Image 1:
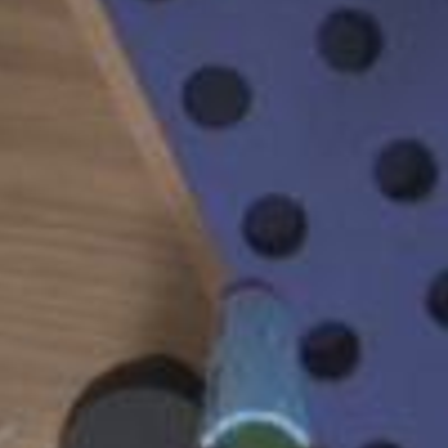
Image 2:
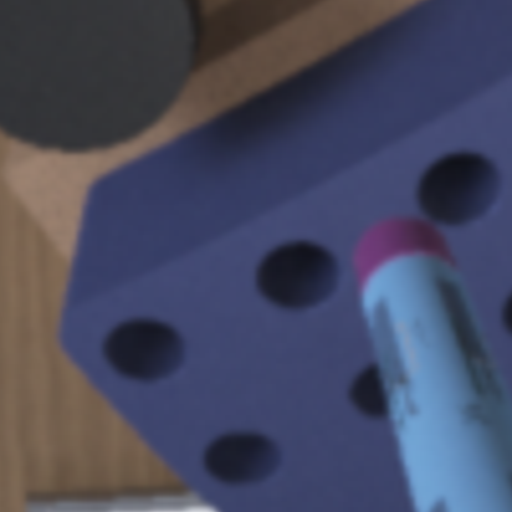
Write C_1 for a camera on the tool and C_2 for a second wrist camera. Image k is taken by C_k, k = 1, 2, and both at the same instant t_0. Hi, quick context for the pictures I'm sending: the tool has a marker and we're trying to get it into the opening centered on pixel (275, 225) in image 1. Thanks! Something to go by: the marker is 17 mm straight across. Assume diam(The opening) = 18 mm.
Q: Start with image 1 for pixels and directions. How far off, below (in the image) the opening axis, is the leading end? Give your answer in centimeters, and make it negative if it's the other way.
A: +1.71

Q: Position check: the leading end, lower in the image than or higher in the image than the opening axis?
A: lower

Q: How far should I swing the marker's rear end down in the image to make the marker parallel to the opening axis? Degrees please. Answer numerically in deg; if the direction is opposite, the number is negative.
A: 0

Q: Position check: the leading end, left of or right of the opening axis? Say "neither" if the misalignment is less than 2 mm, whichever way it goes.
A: left

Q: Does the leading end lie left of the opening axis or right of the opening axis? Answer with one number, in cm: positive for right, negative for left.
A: -0.78

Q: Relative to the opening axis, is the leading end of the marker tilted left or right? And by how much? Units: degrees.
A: right, 1 degree

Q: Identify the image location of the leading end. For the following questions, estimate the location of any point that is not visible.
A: [250, 311]

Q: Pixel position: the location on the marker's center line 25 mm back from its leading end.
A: [251, 333]

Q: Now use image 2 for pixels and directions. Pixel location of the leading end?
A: [400, 253]

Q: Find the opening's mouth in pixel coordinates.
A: [460, 190]

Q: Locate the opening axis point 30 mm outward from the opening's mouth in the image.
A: [492, 262]

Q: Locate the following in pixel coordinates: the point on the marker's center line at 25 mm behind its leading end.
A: [424, 327]

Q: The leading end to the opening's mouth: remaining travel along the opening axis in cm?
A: 3.32 cm

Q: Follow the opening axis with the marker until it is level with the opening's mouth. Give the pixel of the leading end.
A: [375, 171]

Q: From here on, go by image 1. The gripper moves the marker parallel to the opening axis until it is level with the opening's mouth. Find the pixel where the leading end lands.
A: [247, 286]
